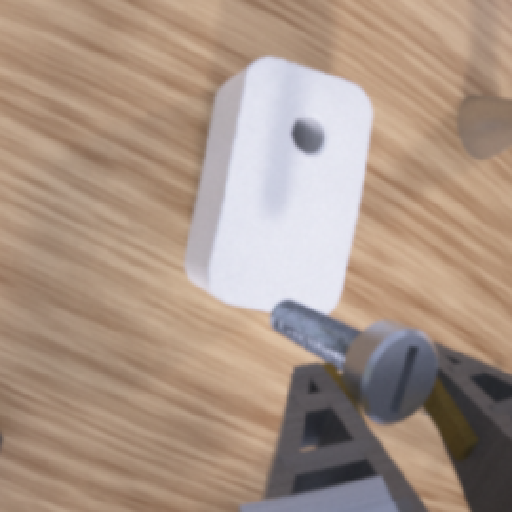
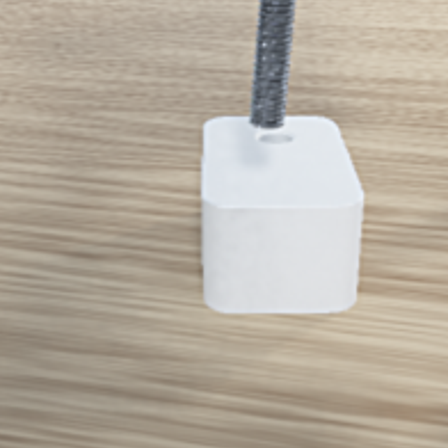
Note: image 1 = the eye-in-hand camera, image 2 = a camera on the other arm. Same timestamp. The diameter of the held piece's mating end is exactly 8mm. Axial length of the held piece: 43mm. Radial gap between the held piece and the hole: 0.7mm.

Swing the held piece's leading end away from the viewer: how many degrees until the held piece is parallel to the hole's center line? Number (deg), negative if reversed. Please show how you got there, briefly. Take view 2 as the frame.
Leading end at (266, 123)
20 mm back along its center line: (274, 31)
If it were straight, that would be at (268, 30)
The difference has a component of 0.3 px toward the viewer
At about 1.15 px/mm, that's 0.3 / 1.15 = 0.3 mm
Its back end leans asin(0.3 / 20) = 1° that way, so its leading end points away from the viewer
Final answer: -1
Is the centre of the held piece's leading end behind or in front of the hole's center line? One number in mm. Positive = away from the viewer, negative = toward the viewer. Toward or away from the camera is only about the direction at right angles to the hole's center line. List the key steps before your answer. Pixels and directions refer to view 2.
View 2: leading end at (266, 123), hole at (275, 136)
View 1: leading end at (285, 316), hole at (309, 134)
Let g be the gap along the axis, d the offset away from view 2's camera, and s the offset to the right in view 2
s ≈ -2.2 mm
In view 2 it looks 2.6 mm out along the axis: 0.94 g + 0.34 d = 2.6
In view 1 it looks 35.7 mm across the axis (down is positive): -0.85 d + 0.52 s = 35.7
Solving: g = 18.4 mm, d = -43.3 mm
Final answer: -43.3
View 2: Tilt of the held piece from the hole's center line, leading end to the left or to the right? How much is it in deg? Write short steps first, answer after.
Leading end at (266, 123)
20 mm back along its center line: (274, 31)
If it were straight, that would be at (268, 30)
The difference has a component of 6.4 px to the right
At about 4.92 px/mm, that's 6.4 / 4.92 = 1.3 mm
Its back end leans asin(1.3 / 20) = 4° that way, so its leading end points to the left
Final answer: Left, 4 deg
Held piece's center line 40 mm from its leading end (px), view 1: (394, 374)
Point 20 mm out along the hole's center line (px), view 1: (347, 124)
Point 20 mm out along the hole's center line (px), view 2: (277, 63)
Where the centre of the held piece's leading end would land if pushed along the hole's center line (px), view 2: (264, 203)
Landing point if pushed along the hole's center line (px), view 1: (257, 301)
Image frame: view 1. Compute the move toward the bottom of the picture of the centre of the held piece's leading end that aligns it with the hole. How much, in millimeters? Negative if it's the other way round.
-41.7
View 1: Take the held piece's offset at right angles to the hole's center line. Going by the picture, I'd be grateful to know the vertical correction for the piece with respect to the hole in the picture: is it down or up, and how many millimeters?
Up, 41.7 mm
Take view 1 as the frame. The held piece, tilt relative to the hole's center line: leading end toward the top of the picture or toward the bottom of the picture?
Up
